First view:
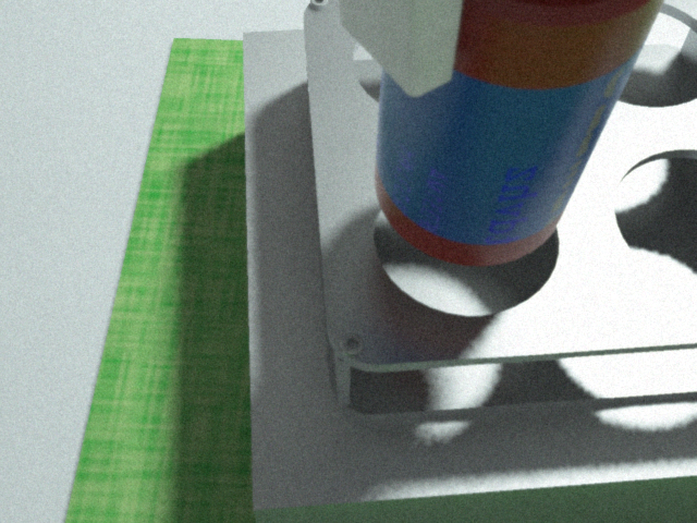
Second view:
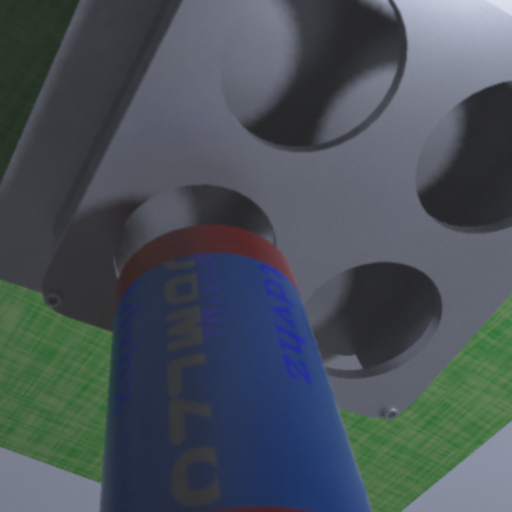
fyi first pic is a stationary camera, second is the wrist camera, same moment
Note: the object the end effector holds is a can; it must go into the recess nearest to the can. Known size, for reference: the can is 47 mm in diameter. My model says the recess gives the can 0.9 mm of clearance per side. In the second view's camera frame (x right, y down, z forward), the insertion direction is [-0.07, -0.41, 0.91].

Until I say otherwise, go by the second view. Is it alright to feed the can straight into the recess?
Not yet. Swing the can's rear end 4° to the right and 5° toward the viewer, pivoting on its leading end. Move the can 2 mm away from the viewer. Then push it straight in.
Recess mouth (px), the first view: (466, 234)
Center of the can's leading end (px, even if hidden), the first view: (469, 184)
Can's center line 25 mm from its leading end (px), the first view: (485, 123)
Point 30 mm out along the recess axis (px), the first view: (482, 160)
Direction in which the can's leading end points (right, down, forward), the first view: [-0.01, 0.46, 0.89]
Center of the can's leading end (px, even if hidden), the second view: (204, 290)
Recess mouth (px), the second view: (195, 257)
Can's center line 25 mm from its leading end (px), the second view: (214, 370)
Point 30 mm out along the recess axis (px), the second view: (211, 328)
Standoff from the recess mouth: 19 mm
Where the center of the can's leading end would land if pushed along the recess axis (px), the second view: (195, 250)
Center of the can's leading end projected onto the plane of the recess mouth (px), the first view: (460, 228)

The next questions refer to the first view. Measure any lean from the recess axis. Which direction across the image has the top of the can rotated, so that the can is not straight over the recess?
Right
